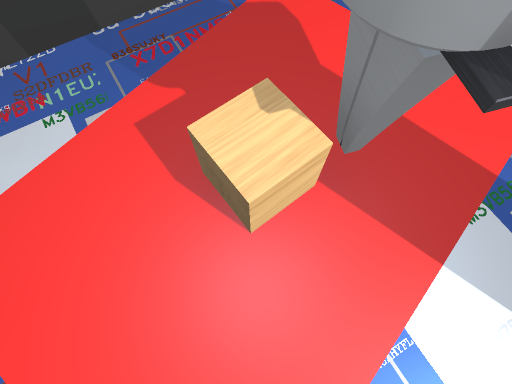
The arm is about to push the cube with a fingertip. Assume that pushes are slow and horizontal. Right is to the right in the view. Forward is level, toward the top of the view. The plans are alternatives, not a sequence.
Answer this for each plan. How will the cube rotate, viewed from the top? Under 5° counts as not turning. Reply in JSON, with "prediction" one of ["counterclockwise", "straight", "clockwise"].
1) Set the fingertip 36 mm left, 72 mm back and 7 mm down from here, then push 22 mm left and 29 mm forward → {"prediction": "clockwise"}
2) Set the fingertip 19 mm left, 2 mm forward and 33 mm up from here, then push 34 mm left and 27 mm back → {"prediction": "clockwise"}
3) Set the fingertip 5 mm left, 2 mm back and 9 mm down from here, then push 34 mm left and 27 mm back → {"prediction": "clockwise"}
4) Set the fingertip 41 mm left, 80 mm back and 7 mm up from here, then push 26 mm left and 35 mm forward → {"prediction": "clockwise"}
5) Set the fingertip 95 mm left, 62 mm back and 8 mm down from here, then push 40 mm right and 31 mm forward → {"prediction": "counterclockwise"}
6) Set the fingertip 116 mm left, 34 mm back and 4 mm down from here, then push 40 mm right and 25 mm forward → {"prediction": "clockwise"}
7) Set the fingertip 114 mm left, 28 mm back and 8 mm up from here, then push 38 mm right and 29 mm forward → {"prediction": "clockwise"}
